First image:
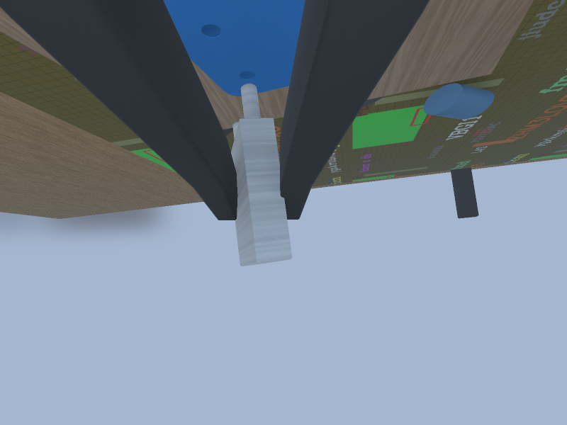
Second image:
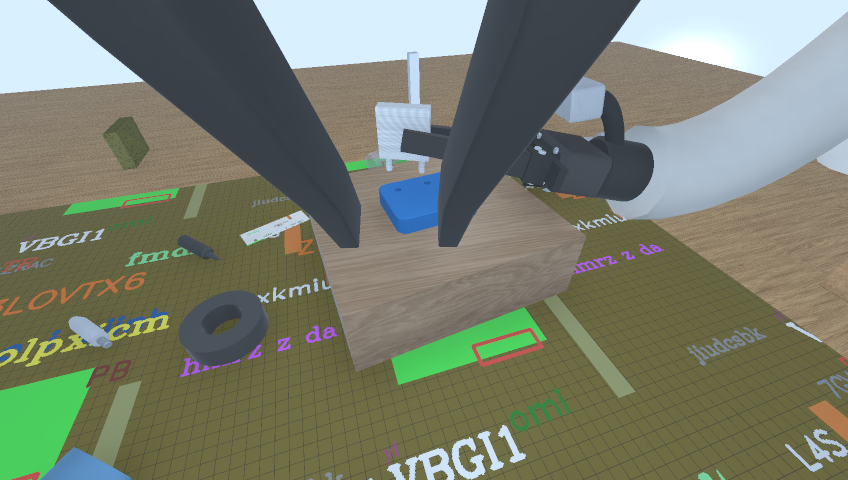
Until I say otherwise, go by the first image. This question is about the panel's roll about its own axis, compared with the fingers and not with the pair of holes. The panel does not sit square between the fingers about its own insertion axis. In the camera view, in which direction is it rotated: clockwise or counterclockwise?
Clockwise
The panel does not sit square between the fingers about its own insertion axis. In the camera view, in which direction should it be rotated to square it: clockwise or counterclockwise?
Counterclockwise
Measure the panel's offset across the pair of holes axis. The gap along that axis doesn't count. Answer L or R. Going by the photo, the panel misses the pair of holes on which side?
R
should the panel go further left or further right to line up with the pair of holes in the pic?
further left
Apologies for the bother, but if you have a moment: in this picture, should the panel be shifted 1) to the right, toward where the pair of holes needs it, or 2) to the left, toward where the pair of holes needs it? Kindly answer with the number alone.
2
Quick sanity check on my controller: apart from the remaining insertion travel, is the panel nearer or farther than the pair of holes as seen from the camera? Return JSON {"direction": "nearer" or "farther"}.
{"direction": "farther"}
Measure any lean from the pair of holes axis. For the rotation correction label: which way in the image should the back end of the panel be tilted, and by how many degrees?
Left, 2.8°
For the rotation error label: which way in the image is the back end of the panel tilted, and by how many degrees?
Right, 2.8°
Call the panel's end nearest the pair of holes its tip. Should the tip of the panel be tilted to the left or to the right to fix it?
The tip should be tilted to the right.
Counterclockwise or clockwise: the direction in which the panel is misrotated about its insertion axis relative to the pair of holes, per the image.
clockwise
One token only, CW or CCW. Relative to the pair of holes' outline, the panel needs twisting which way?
CCW
